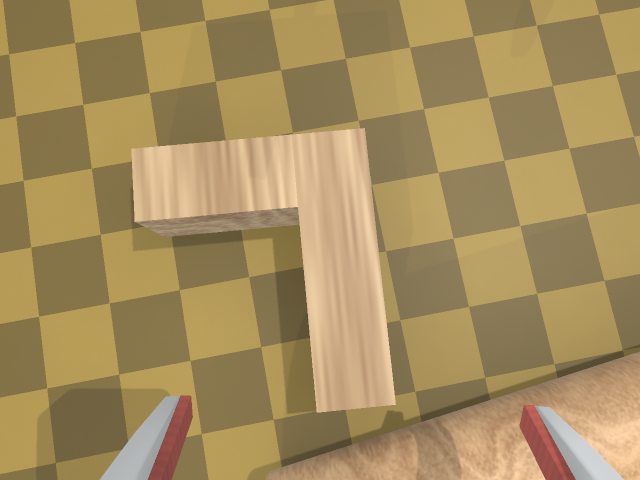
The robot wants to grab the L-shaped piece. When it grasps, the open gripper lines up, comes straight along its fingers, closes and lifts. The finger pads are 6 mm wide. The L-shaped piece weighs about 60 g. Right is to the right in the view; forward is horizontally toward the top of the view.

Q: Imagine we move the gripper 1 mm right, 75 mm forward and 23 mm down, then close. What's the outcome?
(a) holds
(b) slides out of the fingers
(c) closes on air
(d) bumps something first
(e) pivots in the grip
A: c

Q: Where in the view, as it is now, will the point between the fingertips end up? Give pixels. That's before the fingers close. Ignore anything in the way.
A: (351, 127)

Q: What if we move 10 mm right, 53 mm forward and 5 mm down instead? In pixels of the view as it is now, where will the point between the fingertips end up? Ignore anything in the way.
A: (395, 187)

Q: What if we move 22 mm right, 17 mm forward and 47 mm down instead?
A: (414, 329)

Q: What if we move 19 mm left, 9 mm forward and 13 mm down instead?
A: (278, 362)

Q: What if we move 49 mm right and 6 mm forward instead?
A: (570, 383)

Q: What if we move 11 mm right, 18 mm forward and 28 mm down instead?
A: (387, 326)

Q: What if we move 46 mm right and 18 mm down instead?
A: (527, 397)

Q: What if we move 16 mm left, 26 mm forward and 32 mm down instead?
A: (293, 298)
